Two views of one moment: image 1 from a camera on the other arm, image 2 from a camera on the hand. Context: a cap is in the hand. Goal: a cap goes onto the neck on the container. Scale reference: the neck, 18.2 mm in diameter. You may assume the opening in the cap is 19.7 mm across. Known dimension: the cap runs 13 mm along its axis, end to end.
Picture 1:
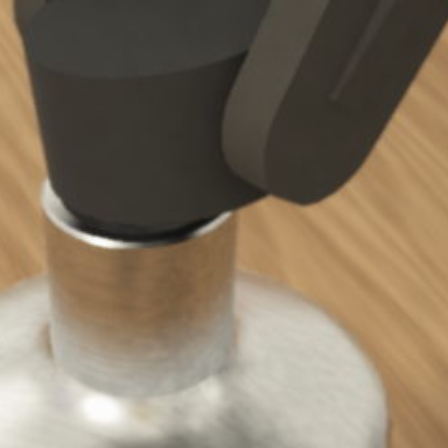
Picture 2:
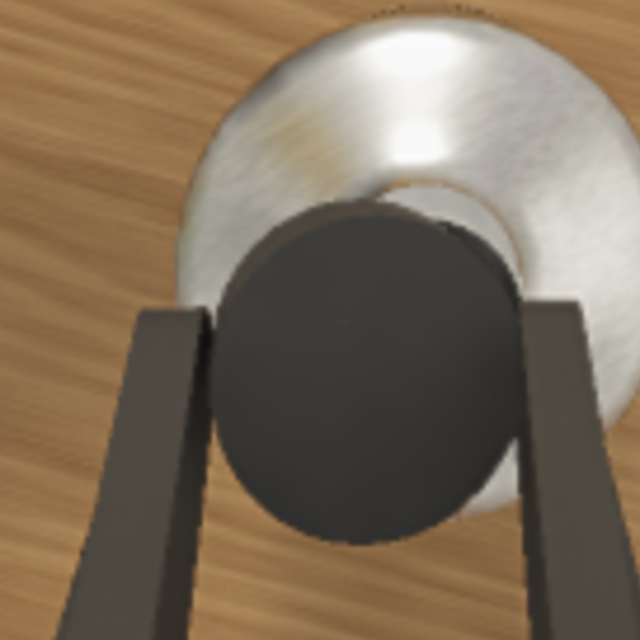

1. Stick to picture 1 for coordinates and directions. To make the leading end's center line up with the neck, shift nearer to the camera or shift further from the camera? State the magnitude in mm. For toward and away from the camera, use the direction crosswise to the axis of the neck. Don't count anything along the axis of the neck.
further, 4 mm
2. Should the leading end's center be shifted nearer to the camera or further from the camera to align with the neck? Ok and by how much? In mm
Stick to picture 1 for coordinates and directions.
further, 4 mm
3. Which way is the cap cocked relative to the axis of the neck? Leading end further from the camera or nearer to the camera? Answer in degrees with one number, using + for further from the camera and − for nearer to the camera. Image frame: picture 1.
-5
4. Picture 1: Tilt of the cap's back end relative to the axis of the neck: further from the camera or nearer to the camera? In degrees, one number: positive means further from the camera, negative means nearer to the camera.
5
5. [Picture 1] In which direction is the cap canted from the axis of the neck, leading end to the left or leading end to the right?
right
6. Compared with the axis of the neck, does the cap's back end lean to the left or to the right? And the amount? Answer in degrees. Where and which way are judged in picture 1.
left, 7 deg
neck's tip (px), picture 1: (139, 185)
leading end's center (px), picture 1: (180, 156)
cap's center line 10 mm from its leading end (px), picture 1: (166, 45)
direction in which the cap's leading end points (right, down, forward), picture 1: [0.19, 0.74, 0.64]
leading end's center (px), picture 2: (355, 344)
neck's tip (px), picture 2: (421, 322)
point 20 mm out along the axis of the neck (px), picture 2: (416, 385)
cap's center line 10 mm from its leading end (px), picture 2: (367, 369)
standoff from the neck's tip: 5 mm
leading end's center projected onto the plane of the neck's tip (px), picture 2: (359, 328)
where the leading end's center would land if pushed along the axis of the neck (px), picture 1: (179, 208)
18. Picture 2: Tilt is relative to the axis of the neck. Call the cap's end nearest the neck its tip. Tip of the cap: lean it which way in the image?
Right
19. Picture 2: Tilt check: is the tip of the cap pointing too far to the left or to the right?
left
